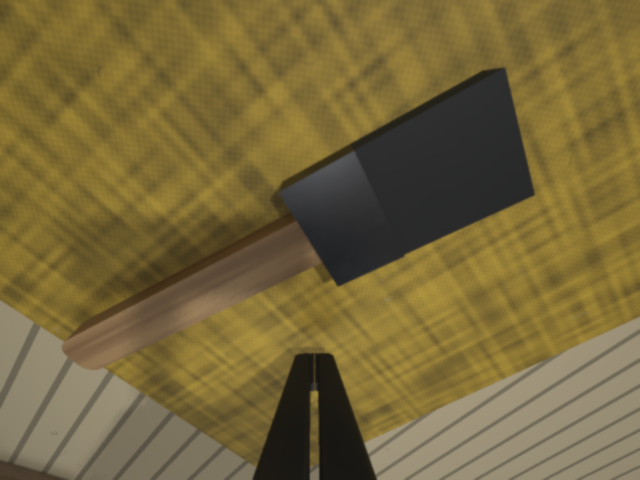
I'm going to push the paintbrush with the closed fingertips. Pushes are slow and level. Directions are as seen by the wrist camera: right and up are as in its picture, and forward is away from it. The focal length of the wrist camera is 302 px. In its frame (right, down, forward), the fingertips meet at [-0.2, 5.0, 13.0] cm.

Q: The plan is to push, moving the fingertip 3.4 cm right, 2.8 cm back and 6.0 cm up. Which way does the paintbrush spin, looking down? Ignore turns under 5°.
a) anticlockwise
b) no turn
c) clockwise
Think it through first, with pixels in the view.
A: The push goes from [314, 355] to [413, 210].
In the view, it goes mostly up.
The center of mass is at [301, 239].
The push's line passes right of the center of mass.
Pushing up, right of the center of mass, turns it counterclockwise.
Answer: a

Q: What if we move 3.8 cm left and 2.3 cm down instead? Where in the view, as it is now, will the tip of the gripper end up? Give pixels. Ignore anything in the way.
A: [226, 410]

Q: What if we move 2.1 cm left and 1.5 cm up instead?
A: [264, 321]

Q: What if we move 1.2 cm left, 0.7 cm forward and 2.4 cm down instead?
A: [287, 402]
